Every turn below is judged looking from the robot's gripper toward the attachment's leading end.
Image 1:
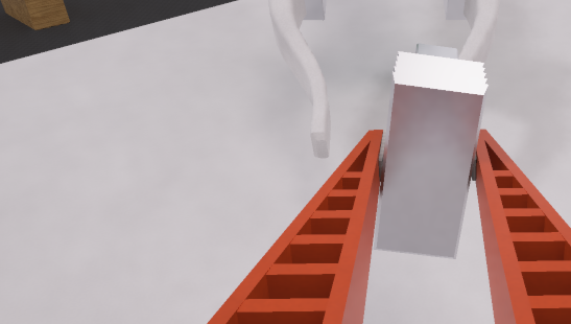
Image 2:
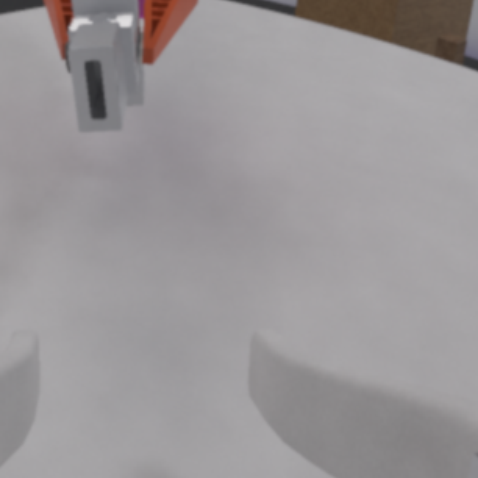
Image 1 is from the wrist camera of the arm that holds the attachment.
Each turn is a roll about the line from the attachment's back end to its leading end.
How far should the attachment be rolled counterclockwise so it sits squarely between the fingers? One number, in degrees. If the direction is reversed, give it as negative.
7.7
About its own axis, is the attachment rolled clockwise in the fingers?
yes
